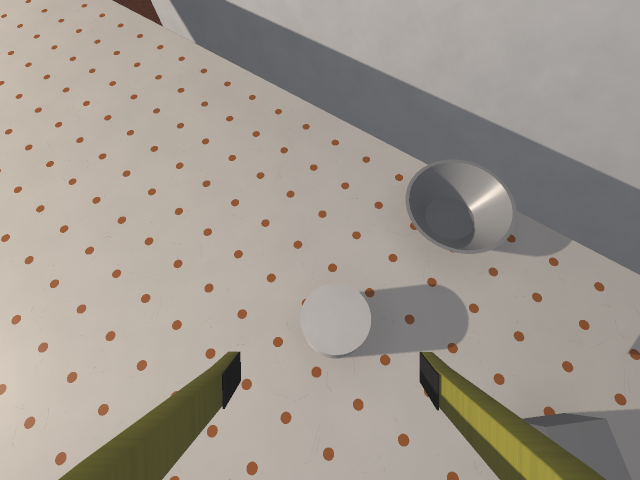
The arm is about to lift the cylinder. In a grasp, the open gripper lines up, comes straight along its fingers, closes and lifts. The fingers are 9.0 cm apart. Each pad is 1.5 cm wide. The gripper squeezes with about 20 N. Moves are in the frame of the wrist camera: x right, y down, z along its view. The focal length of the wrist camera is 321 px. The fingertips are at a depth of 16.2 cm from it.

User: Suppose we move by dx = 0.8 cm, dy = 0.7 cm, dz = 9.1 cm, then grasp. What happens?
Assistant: It slips out of the fingers as they lift.
